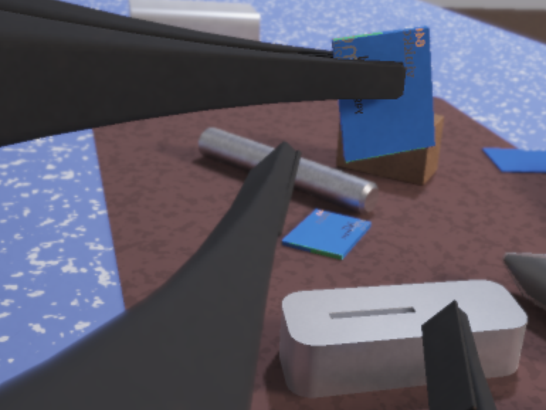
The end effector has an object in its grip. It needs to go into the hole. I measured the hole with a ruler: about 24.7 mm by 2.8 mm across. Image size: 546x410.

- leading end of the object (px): [390, 152]
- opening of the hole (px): [373, 312]
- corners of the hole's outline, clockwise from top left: [329, 313], [412, 306], [415, 312], [331, 318]
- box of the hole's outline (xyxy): [329, 306, 415, 318]
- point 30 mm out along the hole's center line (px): [383, 216]
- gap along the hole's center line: 48.0 mm
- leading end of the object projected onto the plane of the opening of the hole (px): [373, 310]

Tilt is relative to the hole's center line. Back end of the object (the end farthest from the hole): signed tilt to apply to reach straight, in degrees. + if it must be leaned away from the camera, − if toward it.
6°

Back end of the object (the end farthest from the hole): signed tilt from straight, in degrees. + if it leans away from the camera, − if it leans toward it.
-6°

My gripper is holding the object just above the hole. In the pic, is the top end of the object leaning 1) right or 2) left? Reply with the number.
2

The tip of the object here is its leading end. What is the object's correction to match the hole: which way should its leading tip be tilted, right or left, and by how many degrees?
Left, 10 degrees

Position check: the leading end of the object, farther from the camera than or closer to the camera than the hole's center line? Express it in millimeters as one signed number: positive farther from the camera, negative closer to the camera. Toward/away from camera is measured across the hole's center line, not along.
+1.0

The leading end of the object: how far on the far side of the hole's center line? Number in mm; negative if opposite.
+1.0
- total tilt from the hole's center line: 11°
